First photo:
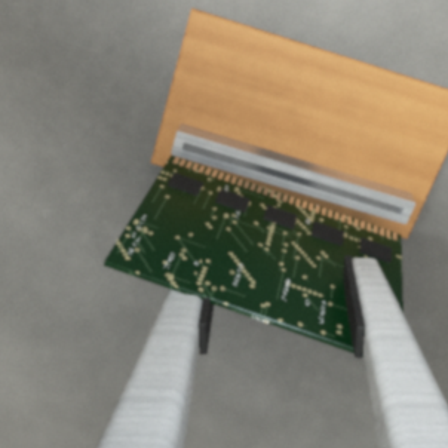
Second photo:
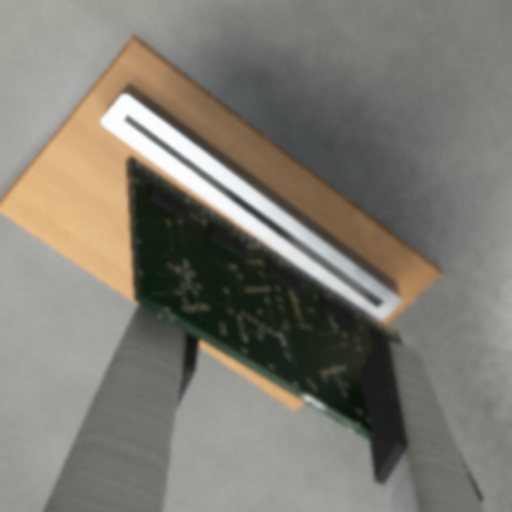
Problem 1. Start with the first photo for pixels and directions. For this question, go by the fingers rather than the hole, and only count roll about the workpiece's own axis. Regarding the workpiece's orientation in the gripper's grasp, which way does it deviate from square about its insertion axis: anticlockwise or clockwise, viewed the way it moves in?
Clockwise
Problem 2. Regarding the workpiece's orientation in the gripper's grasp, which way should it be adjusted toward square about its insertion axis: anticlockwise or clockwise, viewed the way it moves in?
Anticlockwise
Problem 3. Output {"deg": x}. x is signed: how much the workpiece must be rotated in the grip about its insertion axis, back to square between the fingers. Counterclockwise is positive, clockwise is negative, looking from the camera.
{"deg": 16}
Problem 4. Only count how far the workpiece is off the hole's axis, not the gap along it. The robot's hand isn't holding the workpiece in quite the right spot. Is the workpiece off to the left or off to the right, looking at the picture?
It's off to the left.
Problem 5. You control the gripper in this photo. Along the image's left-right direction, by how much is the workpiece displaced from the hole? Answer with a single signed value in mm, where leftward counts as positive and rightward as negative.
+2.7 mm
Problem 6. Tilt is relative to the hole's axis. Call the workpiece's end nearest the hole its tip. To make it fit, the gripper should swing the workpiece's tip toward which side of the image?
Left
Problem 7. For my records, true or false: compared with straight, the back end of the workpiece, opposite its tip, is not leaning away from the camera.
False
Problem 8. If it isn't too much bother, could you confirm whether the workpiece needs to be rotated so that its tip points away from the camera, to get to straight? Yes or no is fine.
Yes
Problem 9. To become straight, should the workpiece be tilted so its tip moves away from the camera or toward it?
It should be tilted so its tip moves away from the camera.
